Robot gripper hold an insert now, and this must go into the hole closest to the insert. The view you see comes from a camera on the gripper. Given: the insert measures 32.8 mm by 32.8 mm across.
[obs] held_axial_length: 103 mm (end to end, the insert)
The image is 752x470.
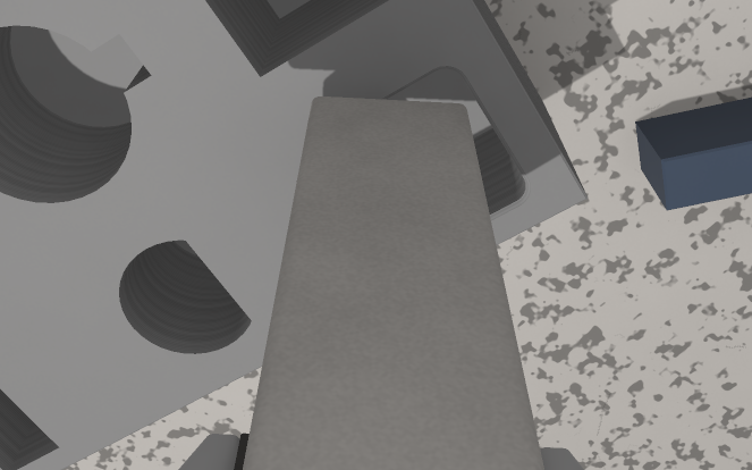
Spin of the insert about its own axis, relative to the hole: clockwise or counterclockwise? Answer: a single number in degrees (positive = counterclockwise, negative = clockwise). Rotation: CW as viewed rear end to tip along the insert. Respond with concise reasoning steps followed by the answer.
Across its tip, its midline runs from x=309, y=165 to x=460, y=173
Matched to the hole, that would run from x=322, y=203 to x=451, y=133
So it's rolled about 35° clockwise
Answer: -35

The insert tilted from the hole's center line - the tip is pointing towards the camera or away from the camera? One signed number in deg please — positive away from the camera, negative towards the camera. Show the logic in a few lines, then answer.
If it were straight, the insert would be seen about 27° from end-on
It's seen about 28° from end-on
Its rear end leans 28 - 27 = 1° away from the camera, so its tip points towards the camera
Answer: -1

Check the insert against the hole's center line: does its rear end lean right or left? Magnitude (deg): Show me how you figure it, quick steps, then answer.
Tip at x=385, y=169
50 mm back along its center line: x=386, y=309
If it were straight, that would be at x=389, y=305
The difference has a component of 3.6 px left
At about 6.06 px/mm, that's 3.6 / 6.06 = 0.6 mm
Its rear end leans asin(0.6 / 50) = 1° that way, so its tip points right
Answer: Left, 1°

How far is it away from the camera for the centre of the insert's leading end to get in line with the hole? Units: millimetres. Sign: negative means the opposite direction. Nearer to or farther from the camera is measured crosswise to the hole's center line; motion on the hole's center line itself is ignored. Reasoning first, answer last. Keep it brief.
Tip at x=385, y=169, hole at x=421, y=171
Gap along the axis ≈ 6.7 mm
Pushed straight in, it lands at x=385, y=155
Its miss has a component of 17.7 px towards the camera
Scale that way ≈ 3.99 px/mm
Offset = 17.7 / 3.99 = 4.4 mm
Answer: 4.4
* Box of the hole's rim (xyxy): [306, 63, 533, 267]
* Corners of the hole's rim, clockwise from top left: x=306, y=146, x=452, y=63, x=533, y=194, x=393, y=267
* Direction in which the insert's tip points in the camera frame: [0.00, -0.43, 0.90]
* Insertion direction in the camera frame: [-0.01, -0.41, 0.91]
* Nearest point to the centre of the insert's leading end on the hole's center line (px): x=423, y=184
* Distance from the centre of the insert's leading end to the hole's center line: 9.1 mm
